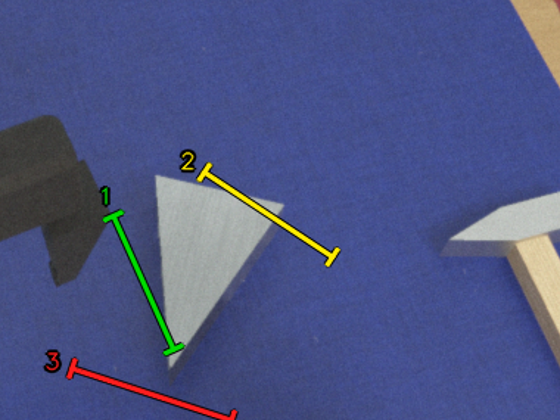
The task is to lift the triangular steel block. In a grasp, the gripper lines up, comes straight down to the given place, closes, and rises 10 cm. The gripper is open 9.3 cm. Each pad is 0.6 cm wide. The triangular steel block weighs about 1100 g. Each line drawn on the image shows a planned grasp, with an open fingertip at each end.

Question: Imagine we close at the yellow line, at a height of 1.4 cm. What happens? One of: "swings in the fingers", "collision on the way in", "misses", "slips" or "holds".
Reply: slips
